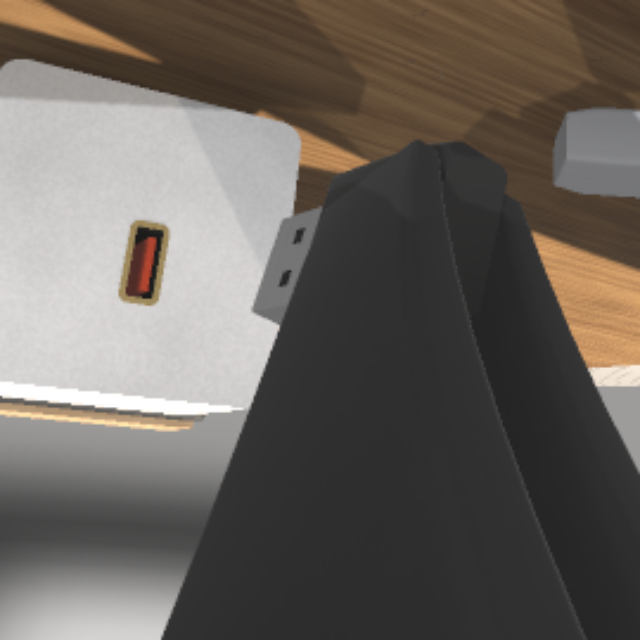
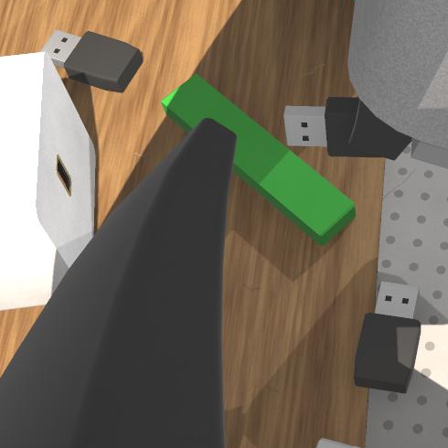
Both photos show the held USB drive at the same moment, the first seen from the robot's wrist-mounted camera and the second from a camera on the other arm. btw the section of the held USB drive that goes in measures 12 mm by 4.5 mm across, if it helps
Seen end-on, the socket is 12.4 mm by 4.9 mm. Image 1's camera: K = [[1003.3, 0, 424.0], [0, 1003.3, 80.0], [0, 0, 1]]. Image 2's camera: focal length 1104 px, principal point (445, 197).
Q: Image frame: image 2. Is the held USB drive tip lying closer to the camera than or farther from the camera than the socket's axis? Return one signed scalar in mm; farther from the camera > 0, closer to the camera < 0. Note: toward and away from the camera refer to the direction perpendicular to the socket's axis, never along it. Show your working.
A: Image 2: tip at (286, 125), socket at (63, 175)
Image 1: tip at (281, 271), socket at (144, 262)
Let g be the gap along the axis, d the offset away from image 2's camera, and s the offset downward in image 2
s ≈ -6.8 mm
In image 2 it looks 62.6 mm out along the axis: 0.97 g + 0.25 d = 62.6
In image 1 it looks 8.9 mm across the axis (down is positive): -1.0 d + 0.07 s = 8.9
Solving: g = 67.0 mm, d = -9.4 mm
Final answer: -9.4

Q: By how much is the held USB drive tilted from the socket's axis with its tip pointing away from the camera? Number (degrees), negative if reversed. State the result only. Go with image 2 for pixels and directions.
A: 5

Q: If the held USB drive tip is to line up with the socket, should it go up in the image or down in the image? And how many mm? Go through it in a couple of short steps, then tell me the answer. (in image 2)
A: Tip at (286, 125), socket at (63, 175)
Gap along the axis ≈ 67.2 mm
Pushed straight in, it lands at (51, 153)
Its miss has a component of 23.4 px up in the image
Scale that way ≈ 3.44 px/mm
Offset = 23.4 / 3.44 = 6.8 mm
Final answer: 6.8 mm down

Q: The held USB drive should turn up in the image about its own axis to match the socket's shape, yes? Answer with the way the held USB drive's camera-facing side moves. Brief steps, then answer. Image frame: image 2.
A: Across its tip, its midline runs from (284, 110) to (288, 140)
Matched to the socket, that would run from (283, 113) to (288, 137)
So it's rolled about 13° up in the image
Final answer: No

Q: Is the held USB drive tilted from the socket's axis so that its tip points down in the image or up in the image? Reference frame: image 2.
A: Up

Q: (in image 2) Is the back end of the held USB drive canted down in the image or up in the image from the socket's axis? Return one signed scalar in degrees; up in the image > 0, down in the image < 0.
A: -8
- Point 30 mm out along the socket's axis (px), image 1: (198, 232)
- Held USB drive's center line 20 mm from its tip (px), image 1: (383, 246)
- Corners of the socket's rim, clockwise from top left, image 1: (137, 225), (164, 230), (152, 299), (124, 295)
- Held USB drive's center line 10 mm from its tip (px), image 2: (320, 126)
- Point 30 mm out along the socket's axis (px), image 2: (166, 163)
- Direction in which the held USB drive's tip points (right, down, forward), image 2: [-1.00, -0.02, 0.00]
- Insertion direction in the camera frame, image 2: [-0.99, 0.12, -0.07]
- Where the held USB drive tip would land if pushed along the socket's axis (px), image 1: (131, 328)

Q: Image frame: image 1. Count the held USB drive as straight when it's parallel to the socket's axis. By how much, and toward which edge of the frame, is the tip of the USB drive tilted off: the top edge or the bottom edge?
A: 5° toward the top edge
